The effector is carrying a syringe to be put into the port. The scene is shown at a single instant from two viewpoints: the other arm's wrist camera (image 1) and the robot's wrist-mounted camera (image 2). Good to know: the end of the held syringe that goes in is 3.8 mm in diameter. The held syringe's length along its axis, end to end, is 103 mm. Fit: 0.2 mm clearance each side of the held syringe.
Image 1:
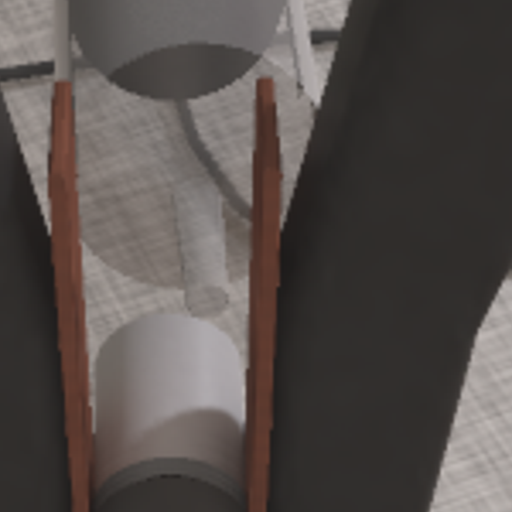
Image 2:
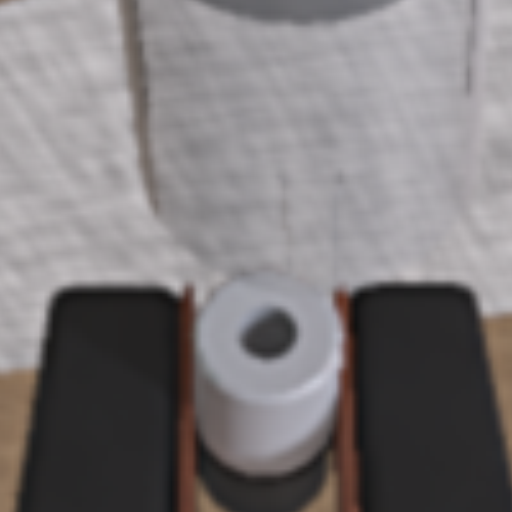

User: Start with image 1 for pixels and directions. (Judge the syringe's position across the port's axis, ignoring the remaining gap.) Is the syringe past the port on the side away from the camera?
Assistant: Yes
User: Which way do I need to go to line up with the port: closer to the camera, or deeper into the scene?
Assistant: Closer to the camera.
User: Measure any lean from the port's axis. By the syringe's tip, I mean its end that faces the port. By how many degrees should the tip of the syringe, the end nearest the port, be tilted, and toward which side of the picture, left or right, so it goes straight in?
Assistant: 2.7° to the left
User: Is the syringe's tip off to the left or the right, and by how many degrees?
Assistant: The right, 2.7°
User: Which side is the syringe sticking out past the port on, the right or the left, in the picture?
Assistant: right
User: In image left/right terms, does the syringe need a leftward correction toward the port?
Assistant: Yes
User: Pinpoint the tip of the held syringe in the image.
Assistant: [207, 302]
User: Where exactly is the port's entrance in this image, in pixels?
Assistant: [167, 366]
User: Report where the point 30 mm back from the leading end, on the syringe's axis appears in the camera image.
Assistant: [182, 60]
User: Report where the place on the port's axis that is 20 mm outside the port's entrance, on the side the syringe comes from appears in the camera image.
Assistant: [164, 168]
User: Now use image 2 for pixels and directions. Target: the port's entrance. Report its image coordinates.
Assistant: [267, 332]
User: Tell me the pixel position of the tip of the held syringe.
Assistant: [313, 275]
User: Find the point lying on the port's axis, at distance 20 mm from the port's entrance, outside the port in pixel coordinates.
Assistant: [272, 189]
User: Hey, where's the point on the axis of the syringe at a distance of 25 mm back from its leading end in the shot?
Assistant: [306, 47]
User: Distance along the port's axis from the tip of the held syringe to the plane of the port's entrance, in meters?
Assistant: 0.007 m
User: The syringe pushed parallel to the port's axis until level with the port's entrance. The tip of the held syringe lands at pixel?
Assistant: [310, 321]
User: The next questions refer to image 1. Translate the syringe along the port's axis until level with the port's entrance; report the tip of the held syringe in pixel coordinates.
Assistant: [209, 374]
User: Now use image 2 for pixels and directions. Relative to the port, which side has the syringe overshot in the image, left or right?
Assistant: Right
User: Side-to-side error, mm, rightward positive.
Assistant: 3 mm
